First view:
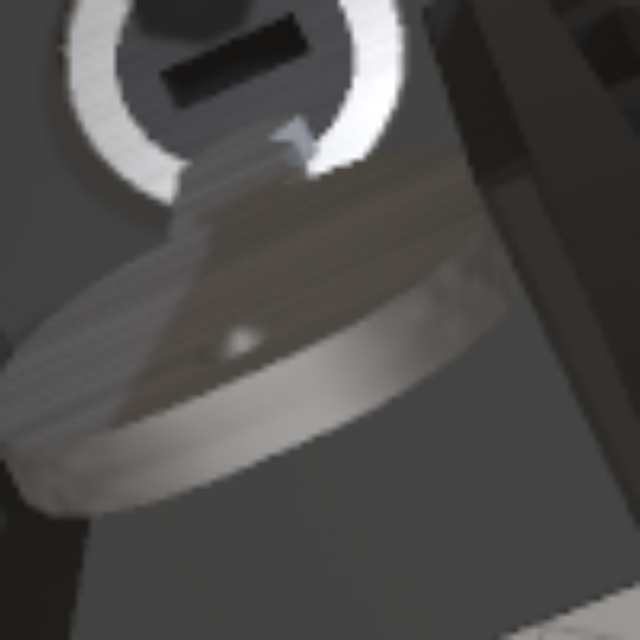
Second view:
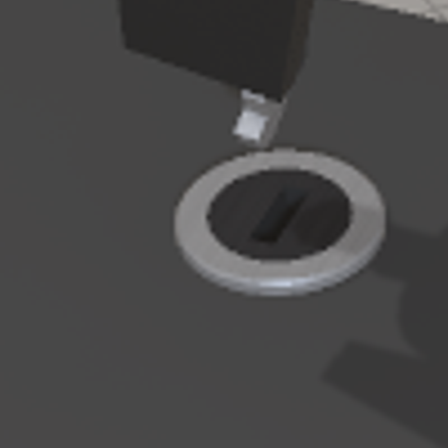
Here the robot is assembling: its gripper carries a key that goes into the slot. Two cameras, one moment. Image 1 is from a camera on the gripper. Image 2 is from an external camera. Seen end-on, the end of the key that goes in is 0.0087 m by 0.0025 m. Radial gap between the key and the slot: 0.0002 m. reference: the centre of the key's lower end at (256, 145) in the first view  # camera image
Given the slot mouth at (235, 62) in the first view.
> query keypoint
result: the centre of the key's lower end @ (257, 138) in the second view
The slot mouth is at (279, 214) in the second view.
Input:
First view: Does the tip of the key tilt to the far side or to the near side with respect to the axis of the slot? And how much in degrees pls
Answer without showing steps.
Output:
Far side, 8.0 deg

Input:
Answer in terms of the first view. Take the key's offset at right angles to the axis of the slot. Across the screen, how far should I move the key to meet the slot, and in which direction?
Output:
1 mm to the left

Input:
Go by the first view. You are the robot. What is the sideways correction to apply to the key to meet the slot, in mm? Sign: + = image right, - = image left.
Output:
-1 mm

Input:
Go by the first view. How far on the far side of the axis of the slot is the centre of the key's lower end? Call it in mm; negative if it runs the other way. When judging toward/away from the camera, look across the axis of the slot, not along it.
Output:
2

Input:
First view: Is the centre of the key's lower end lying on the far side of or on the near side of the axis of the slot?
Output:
Far side

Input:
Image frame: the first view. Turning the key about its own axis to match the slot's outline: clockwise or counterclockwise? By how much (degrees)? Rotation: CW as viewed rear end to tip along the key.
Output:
Clockwise, 1.0 deg
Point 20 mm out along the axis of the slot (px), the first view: (251, 193)
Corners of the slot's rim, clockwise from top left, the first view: (158, 71), (293, 12), (312, 52), (177, 111)
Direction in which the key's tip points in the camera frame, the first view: [0.05, -0.23, 0.97]
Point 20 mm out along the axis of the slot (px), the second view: (270, 55)
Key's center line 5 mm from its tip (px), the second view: (261, 100)
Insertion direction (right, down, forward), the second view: [0.04, 0.69, 0.72]
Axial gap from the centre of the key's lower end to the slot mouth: 9 mm
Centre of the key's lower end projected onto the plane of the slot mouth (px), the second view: (261, 210)
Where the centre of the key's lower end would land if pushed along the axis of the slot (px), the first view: (248, 89)
